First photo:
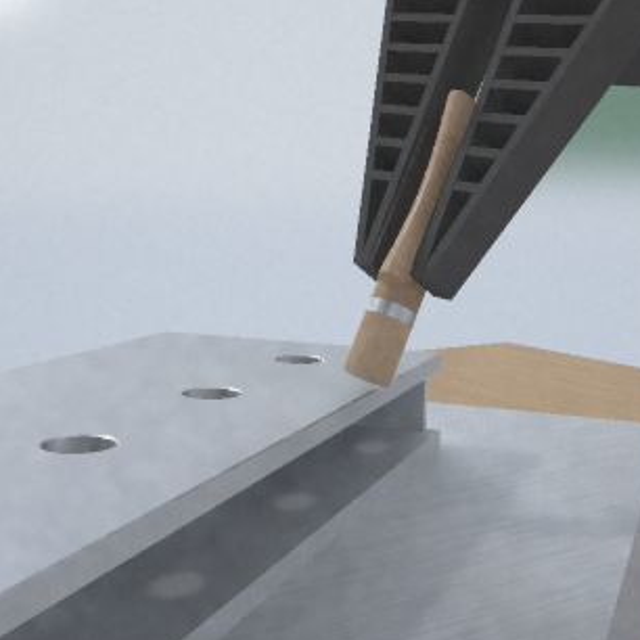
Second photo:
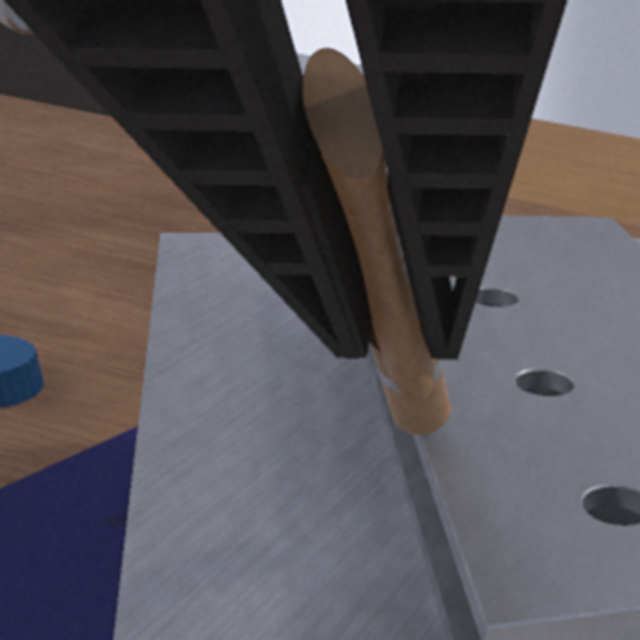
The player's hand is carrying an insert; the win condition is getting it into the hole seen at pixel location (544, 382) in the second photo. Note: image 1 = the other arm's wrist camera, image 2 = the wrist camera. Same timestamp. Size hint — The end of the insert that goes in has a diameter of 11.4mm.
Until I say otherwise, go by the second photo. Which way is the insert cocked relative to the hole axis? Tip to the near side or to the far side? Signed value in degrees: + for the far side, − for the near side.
+26
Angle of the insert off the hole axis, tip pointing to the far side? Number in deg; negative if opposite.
+26
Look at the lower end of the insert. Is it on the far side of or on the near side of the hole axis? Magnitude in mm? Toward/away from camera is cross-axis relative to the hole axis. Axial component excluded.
23.4 mm to the near side
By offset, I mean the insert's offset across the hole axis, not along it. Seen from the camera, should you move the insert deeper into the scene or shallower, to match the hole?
Deeper
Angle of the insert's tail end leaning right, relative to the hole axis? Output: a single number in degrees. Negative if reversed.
-7
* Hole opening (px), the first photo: (212, 392)
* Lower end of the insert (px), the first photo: (366, 378)
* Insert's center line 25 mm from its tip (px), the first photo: (405, 276)
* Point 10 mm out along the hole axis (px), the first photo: (213, 347)
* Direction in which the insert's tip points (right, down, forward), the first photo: [-0.37, 0.87, -0.31]
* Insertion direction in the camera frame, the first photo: [-0.02, 1.00, -0.03]
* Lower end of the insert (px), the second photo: (422, 412)
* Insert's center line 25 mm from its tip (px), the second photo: (399, 327)
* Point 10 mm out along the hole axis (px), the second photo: (548, 340)
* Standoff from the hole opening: 3.0 mm
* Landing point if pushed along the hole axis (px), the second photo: (422, 425)
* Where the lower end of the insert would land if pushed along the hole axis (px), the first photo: (365, 391)
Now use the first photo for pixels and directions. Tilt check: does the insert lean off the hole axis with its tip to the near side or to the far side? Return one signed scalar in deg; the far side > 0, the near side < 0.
-17
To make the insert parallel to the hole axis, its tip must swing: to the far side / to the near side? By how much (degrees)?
17° to the far side
